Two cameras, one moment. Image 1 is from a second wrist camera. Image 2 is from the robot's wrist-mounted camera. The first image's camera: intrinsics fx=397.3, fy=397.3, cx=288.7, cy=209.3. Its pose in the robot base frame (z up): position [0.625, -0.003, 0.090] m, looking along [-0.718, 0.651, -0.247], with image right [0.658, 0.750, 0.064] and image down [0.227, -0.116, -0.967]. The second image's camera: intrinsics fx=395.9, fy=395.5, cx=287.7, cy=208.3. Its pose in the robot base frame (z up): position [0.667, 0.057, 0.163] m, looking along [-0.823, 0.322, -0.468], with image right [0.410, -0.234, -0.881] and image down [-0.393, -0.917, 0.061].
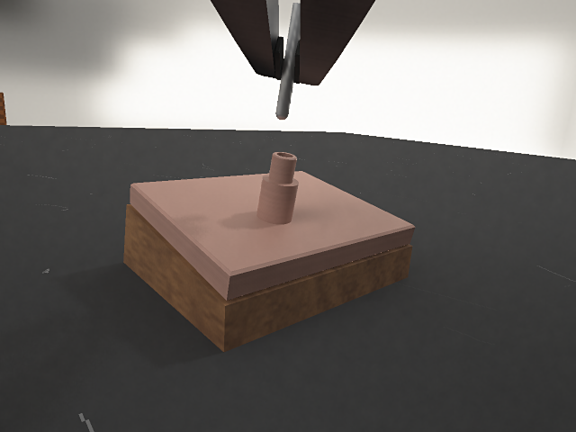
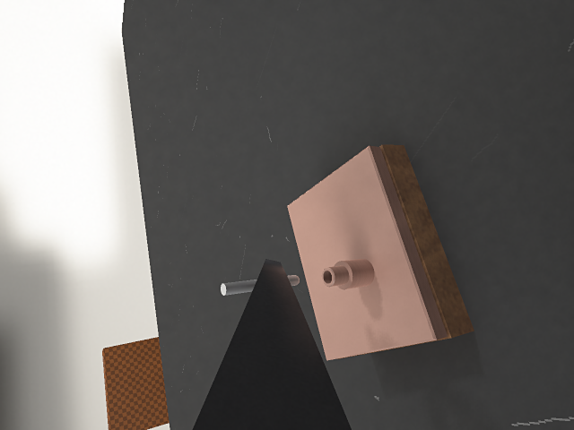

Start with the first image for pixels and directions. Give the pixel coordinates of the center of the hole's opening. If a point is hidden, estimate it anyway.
(285, 155)
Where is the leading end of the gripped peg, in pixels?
(281, 119)
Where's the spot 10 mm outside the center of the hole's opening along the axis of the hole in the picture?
(290, 123)
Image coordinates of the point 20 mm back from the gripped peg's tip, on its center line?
(291, 54)
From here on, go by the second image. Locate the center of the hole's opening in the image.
(327, 277)
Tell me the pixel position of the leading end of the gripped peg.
(298, 279)
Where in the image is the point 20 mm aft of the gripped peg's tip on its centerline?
(256, 285)
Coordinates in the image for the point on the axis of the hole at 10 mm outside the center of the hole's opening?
(308, 279)
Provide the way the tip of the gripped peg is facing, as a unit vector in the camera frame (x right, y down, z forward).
[0.80, 0.01, 0.60]
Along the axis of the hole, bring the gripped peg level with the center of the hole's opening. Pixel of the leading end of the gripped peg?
(316, 277)
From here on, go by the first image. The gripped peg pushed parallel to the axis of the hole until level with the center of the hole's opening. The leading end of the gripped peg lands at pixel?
(276, 149)
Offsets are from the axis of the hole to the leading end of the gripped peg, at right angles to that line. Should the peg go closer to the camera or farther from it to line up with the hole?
Closer
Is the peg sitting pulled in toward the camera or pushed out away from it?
Pushed out away from the camera, 6.2 mm.
